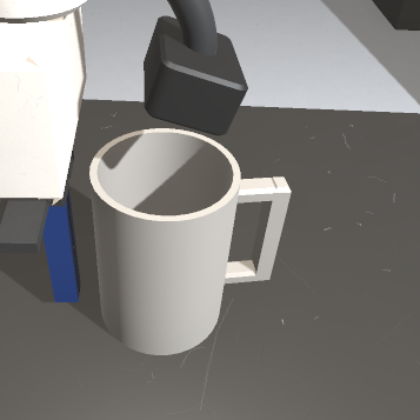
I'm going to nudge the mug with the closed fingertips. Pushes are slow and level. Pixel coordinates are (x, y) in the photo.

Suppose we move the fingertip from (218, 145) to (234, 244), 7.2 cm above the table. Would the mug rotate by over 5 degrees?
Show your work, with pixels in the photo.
In the photo, it goes mostly down.
The center of mass is at (174, 250). Projected to the push's height, it's at (176, 213).
The push's line passes right of the center of mass.
Pushing down, right of the center of mass, turns it clockwise.
Answer: Yes.
